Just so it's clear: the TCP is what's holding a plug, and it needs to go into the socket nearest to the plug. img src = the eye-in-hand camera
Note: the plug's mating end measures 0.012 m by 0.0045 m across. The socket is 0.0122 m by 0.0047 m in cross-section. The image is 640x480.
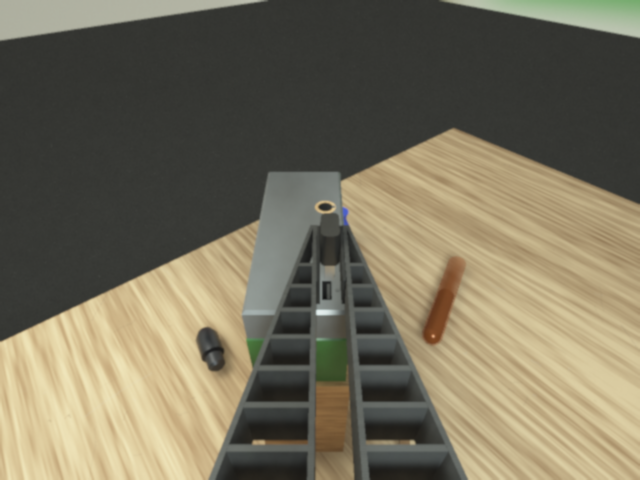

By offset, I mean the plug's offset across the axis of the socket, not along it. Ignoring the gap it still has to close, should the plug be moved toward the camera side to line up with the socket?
Yes
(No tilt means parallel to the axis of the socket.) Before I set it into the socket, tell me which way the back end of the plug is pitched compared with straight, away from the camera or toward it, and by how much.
Toward the camera by 7°
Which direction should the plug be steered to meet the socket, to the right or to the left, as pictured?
It should be steered to the left.
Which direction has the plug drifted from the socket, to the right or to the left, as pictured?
It has drifted to the right.
